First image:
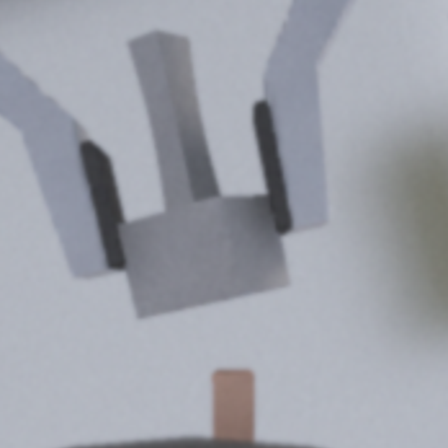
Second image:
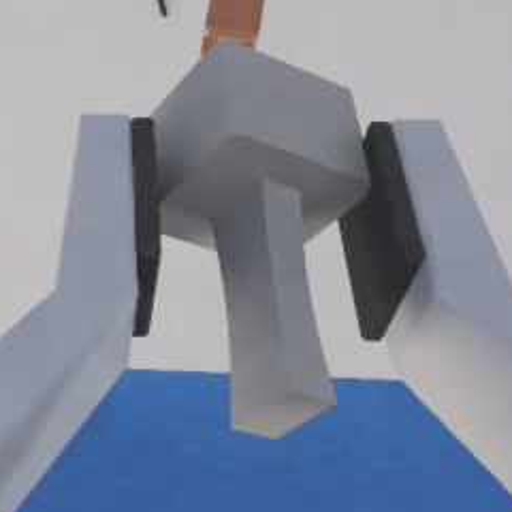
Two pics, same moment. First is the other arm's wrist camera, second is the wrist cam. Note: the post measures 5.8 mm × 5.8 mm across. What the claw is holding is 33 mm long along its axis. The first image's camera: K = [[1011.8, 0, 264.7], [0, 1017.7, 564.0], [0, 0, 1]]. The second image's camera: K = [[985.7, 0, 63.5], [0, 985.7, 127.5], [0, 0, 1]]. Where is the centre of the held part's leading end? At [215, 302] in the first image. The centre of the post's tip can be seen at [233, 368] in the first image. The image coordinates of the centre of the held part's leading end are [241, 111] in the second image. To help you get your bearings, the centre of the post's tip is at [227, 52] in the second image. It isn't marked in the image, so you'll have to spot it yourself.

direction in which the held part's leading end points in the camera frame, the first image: [0.21, 0.95, 0.25]
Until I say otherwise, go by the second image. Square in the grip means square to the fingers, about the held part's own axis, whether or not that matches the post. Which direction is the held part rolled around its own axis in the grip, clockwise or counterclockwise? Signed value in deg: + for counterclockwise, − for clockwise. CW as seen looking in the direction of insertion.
-27
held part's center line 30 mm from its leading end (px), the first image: [163, 62]
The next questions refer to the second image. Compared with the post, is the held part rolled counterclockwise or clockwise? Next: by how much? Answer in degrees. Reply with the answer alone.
clockwise, 27 degrees
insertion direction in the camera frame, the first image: [0.00, 0.98, 0.21]
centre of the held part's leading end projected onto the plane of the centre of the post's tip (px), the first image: [216, 369]
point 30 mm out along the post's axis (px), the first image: [232, 134]
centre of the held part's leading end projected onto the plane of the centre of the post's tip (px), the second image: [250, 49]
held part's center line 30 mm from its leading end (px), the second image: [278, 384]
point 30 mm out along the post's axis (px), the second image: [186, 292]
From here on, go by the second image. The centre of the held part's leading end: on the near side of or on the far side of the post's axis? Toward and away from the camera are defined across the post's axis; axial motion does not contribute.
near side
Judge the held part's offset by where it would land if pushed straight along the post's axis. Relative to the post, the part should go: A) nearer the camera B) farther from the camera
B
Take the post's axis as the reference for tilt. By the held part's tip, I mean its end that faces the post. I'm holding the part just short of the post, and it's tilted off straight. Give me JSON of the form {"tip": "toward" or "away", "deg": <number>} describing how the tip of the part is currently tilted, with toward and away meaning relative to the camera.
{"tip": "away", "deg": 2}
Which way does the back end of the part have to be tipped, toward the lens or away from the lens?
Away from the lens
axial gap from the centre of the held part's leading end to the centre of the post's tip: 9 mm
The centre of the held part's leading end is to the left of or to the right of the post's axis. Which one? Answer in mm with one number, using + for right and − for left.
+2
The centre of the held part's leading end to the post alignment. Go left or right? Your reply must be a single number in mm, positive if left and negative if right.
+2
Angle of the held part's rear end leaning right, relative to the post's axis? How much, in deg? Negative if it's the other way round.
+12
